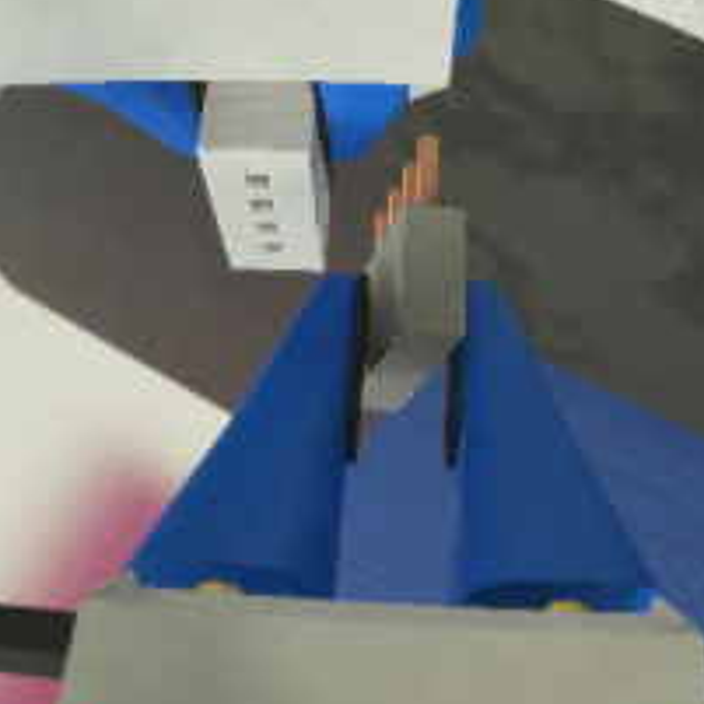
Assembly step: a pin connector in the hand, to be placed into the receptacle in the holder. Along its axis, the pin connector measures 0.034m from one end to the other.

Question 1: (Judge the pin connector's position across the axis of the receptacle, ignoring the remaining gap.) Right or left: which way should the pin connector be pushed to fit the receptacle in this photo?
It should be pushed to the left.
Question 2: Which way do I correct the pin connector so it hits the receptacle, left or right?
left
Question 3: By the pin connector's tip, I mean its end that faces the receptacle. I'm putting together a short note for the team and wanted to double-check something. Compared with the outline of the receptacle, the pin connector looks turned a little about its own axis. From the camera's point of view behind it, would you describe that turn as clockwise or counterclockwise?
Clockwise
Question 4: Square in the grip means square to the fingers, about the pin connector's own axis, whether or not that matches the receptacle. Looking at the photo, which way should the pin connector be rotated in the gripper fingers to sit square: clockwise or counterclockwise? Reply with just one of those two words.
counterclockwise
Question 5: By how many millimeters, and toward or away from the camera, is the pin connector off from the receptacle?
16 mm toward the camera.
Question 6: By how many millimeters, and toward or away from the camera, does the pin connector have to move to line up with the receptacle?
16 mm away from the camera.
